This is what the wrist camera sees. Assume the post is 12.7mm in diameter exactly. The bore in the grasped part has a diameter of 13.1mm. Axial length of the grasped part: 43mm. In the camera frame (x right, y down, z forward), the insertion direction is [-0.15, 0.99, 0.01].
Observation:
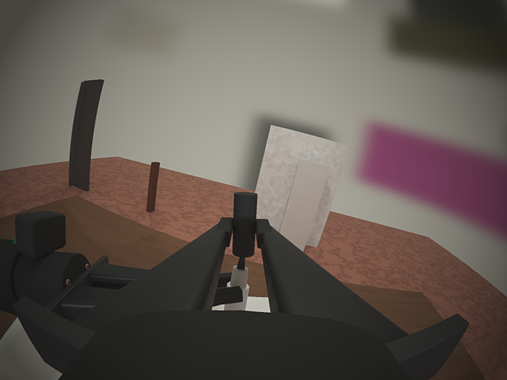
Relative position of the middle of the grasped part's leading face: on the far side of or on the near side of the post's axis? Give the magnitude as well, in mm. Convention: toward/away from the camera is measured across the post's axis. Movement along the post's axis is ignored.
Unclear from this view: probably between 6 mm to the near side and 5 mm to the far side. A closer look or another angle would help.
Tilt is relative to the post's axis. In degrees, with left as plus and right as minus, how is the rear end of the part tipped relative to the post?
+6°
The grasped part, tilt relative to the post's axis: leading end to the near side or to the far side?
far side
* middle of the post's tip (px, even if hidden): [242, 256]
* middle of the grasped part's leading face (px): [243, 253]
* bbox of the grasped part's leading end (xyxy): [232, 249, 254, 257]
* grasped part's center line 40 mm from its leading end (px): [245, 198]
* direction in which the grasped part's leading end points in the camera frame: [-0.05, 0.99, 0.14]
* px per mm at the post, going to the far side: 0.4
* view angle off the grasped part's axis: 66 degrees
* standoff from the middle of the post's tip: 3 mm
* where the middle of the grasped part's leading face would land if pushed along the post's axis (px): [242, 257]
